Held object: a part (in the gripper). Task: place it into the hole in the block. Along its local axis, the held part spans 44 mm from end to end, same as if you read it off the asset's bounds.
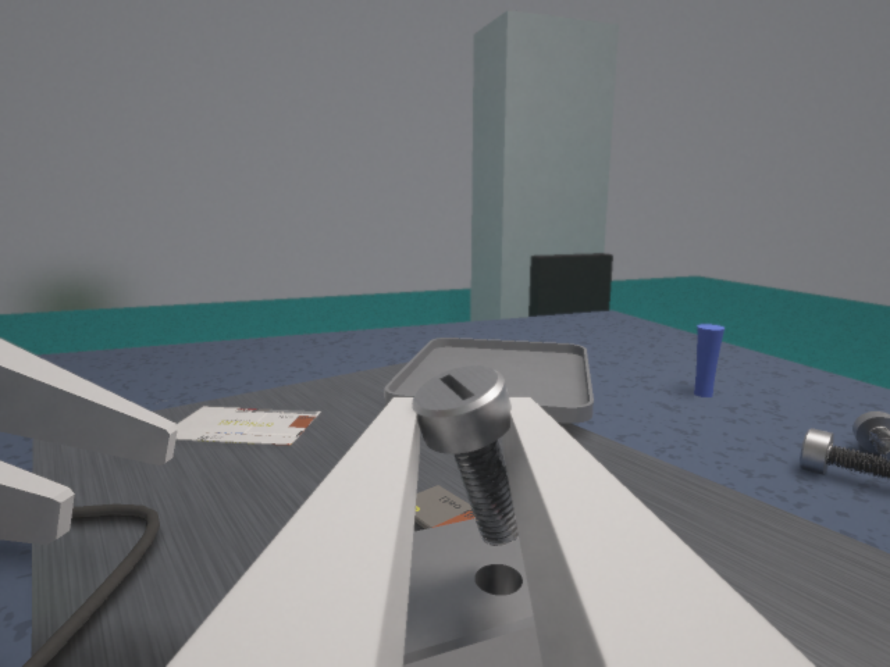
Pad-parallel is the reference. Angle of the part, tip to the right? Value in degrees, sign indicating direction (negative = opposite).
16
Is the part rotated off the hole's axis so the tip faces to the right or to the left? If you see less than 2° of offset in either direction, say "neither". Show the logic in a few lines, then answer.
Tip at (502, 530)
30 mm back along its center line: (472, 437)
If it were straight, that would be at (504, 425)
The difference has a component of 31.8 px to the left
At about 4.02 px/mm, that's 31.8 / 4.02 = 7.9 mm
Its upper end leans asin(7.9 / 30) = 15° that way, so its tip points to the right
=> Right
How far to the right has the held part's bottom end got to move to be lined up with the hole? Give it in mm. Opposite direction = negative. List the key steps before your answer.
Tip at (502, 530), hole at (498, 579)
Gap along the axis ≈ 14.3 mm
Pushed straight in, it lands at (500, 577)
Its miss has a component of 2.2 px to the right
Scale that way ≈ 3.72 px/mm
Offset = 2.2 / 3.72 = 0.6 mm
=> -0.6
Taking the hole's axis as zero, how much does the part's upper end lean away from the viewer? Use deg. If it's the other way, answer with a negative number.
-10
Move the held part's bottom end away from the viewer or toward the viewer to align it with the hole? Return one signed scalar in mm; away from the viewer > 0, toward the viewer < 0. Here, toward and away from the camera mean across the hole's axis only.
-0.6
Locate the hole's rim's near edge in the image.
(498, 595)
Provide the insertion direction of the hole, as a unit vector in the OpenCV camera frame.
[0.00, 0.97, 0.23]
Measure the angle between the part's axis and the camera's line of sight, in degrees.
49
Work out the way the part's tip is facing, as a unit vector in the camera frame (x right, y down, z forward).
[0.28, 0.89, 0.35]
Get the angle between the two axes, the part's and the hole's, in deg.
18
